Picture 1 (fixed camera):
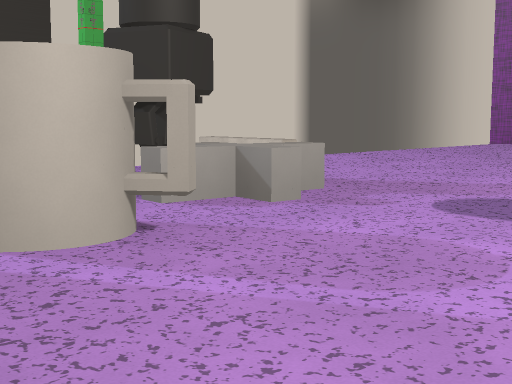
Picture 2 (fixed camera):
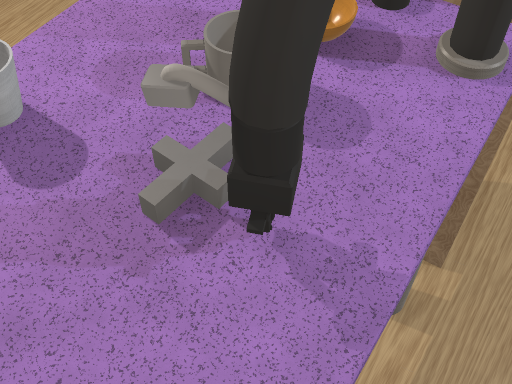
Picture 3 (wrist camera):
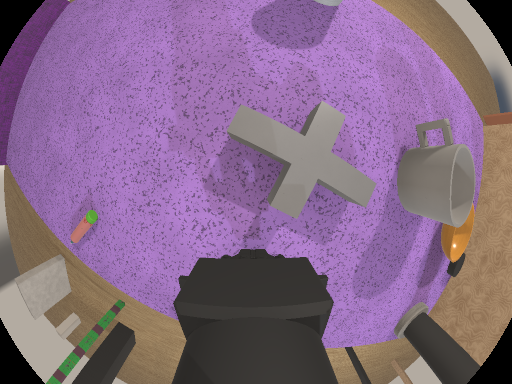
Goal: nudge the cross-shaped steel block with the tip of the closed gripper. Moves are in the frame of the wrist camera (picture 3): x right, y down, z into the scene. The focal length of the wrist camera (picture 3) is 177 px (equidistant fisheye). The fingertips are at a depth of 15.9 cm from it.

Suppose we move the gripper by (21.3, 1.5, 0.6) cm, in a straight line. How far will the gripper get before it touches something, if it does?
All the way
